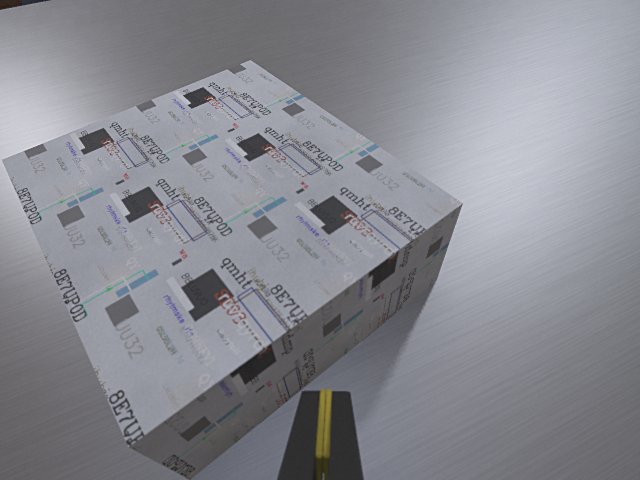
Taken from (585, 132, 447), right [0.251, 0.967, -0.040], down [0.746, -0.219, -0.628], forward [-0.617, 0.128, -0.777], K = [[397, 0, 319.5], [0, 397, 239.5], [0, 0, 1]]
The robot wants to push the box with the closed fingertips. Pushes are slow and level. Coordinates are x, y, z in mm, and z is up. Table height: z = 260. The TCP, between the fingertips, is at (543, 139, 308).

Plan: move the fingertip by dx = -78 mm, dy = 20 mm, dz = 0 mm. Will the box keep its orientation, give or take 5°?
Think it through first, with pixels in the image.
The push goes from (326, 399) to (324, 220).
In the image, it goes mostly up.
The center of mass is at (227, 222). Projected to the push's height, it's at (218, 198).
The push's line passes right of the center of mass.
Pushing up, right of the center of mass, turns it counterclockwise.
Answer: No.

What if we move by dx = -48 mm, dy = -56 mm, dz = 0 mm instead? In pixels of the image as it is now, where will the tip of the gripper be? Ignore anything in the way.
(157, 317)

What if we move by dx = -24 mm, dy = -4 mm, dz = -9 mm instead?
(300, 348)
